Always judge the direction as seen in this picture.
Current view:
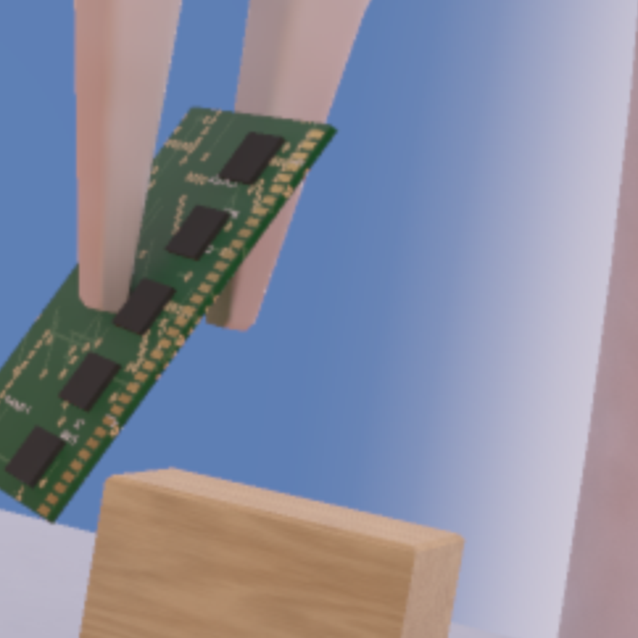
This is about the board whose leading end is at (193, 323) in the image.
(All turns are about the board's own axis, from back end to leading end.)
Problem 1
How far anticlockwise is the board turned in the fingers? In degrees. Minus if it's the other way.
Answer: -28
